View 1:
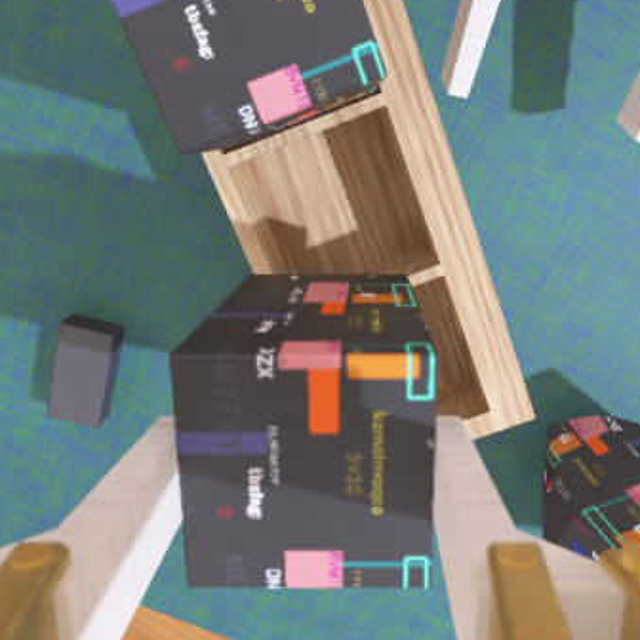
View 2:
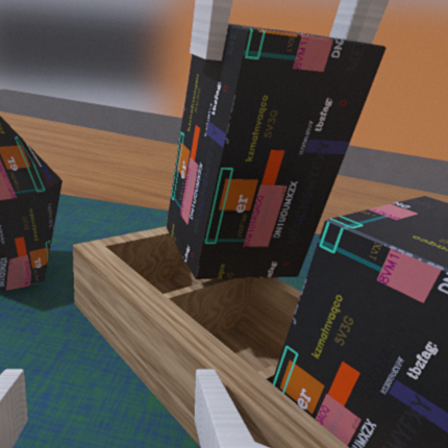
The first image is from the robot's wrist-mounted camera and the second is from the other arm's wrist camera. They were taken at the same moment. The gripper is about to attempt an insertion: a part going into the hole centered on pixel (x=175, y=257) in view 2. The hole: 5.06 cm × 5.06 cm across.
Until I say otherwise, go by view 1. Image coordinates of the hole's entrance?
x=395, y=371

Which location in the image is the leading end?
x=329, y=349

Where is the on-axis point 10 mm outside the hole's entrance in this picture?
x=398, y=382

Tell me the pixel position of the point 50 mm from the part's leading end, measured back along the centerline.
x=319, y=407

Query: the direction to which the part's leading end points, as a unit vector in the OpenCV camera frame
[0.00, -0.25, 0.97]

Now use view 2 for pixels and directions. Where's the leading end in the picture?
x=227, y=251

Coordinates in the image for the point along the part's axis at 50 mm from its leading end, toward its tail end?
x=256, y=139

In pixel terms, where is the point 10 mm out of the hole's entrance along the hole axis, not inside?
x=177, y=238

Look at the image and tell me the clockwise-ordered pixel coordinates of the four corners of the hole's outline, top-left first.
x=104, y=246, x=185, y=229, x=249, y=268, x=163, y=294

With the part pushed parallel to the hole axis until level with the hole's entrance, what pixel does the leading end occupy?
x=224, y=265

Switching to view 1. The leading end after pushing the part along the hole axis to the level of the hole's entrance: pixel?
x=330, y=341

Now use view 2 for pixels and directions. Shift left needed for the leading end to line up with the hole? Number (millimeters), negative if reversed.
24

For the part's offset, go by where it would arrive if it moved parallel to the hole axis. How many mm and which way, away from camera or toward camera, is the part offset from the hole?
1 mm toward the camera.

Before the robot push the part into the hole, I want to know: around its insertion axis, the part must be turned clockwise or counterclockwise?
Counterclockwise

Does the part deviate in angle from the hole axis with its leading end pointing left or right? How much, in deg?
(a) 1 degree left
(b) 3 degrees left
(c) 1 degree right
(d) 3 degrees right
b

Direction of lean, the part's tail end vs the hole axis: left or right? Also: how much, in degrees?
Right, 3 degrees

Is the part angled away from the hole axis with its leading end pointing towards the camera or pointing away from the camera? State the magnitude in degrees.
Away, 2 degrees

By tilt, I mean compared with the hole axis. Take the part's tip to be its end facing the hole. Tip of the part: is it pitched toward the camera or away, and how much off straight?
Away, 2°

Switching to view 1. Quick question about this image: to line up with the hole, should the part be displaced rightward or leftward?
It should be displaced rightward.

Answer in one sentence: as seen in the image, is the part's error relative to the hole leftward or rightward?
Its error is leftward.
